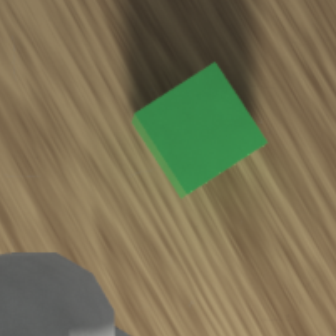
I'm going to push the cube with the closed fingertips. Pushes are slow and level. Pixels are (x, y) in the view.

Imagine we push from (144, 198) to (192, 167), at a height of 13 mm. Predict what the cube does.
It slides, and turns counterclockwise by about 25° (seen from above).
